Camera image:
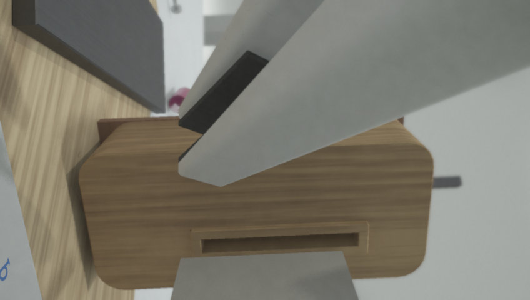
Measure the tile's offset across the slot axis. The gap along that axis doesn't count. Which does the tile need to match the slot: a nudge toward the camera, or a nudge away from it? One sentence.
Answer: It needs a nudge toward the camera.

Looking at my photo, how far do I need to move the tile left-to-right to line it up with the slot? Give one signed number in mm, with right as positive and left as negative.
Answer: +7.3 mm

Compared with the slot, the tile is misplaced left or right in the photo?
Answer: Left

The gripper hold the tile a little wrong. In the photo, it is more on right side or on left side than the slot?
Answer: Left side
